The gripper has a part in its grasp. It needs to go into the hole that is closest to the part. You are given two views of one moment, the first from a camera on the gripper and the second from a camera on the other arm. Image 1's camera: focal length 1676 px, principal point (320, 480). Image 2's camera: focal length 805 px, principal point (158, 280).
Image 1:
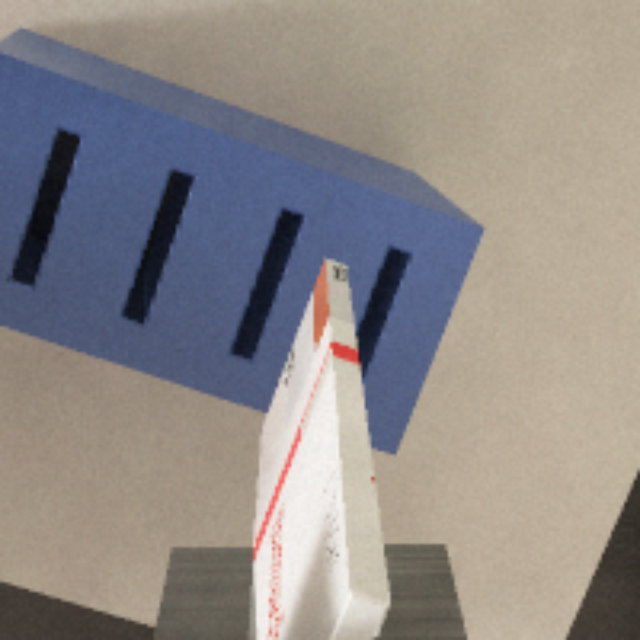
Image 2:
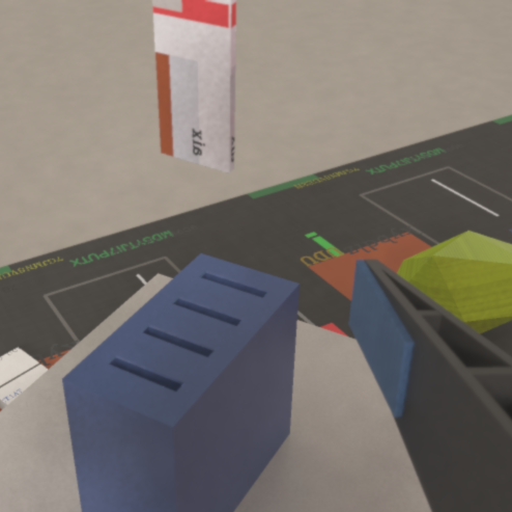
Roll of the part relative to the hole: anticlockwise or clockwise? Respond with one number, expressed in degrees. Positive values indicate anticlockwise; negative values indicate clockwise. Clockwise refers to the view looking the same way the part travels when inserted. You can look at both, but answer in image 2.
0
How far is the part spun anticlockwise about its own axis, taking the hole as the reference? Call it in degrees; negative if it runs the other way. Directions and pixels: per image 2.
0
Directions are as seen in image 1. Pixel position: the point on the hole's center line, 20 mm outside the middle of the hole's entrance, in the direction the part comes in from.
(280, 319)
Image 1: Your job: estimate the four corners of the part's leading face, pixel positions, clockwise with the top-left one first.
(325, 257), (346, 265), (282, 435), (262, 427)
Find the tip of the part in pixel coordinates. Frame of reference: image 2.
(196, 161)
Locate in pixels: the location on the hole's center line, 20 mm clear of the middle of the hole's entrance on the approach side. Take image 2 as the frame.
(205, 246)
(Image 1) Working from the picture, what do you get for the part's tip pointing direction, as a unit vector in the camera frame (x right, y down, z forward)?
[-0.01, -0.32, 0.95]
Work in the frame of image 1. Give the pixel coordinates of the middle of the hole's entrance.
(267, 286)
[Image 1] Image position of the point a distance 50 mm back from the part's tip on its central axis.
(304, 516)
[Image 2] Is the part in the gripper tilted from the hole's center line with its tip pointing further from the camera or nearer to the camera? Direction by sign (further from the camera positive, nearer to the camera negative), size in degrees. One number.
5
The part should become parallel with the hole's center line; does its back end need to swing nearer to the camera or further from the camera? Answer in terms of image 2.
Further
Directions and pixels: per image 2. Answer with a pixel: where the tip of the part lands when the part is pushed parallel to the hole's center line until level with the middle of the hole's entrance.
(199, 308)
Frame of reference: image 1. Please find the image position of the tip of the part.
(303, 347)
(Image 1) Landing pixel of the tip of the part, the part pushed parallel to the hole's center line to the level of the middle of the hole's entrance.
(271, 270)
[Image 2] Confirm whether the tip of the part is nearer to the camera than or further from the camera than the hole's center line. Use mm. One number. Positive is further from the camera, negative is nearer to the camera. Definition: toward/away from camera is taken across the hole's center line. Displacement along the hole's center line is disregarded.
1
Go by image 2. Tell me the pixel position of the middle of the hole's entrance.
(206, 310)
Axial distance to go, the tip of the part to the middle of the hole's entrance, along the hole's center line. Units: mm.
43 mm
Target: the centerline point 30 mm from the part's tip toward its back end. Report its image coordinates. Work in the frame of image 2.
(194, 38)
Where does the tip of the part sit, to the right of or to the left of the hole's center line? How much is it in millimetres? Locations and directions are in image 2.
Left, 2 mm
